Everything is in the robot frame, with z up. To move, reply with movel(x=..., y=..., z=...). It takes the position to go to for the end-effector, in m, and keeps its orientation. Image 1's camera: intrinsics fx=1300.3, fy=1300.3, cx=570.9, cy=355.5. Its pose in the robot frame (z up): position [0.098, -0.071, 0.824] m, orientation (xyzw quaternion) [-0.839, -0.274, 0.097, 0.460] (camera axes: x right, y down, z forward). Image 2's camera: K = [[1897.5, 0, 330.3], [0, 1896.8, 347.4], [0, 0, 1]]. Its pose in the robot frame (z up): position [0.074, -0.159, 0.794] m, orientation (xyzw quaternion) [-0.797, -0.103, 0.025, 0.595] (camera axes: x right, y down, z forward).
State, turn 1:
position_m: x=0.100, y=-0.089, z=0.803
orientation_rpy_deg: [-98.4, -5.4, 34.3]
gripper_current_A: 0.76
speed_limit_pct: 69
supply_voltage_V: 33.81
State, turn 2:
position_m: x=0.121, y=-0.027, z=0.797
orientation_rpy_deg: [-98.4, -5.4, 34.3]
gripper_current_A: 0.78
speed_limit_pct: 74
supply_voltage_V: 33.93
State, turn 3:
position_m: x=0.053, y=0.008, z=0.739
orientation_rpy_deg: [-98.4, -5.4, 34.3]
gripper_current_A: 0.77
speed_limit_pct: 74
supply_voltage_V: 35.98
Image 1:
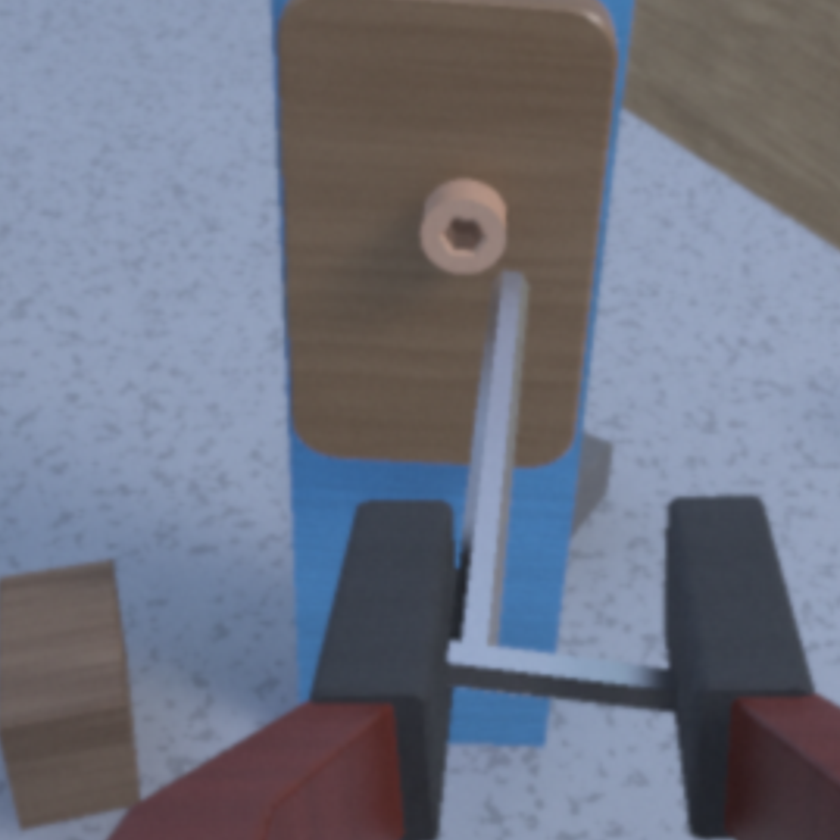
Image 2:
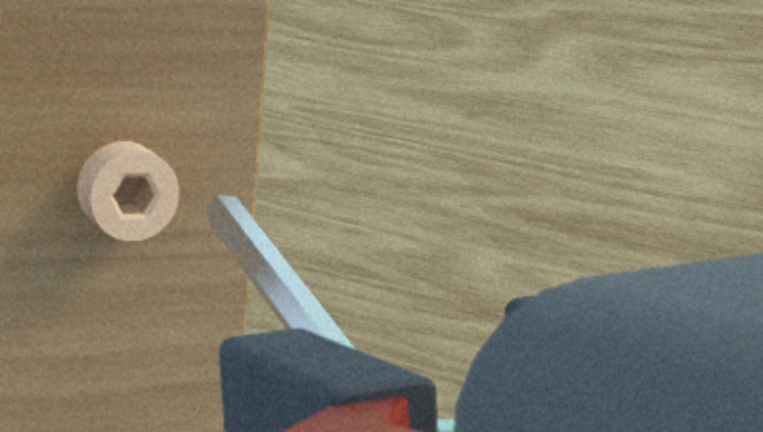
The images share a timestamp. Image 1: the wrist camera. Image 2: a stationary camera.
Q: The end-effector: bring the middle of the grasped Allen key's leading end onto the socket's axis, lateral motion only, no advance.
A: movel(x=0.048, y=0.005, z=0.738)

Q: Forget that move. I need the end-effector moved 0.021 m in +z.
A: movel(x=0.053, y=0.008, z=0.760)

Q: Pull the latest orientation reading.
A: [-98.4, -5.4, 34.3]

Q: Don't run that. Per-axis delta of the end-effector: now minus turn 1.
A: x=-0.047, y=0.097, z=-0.064
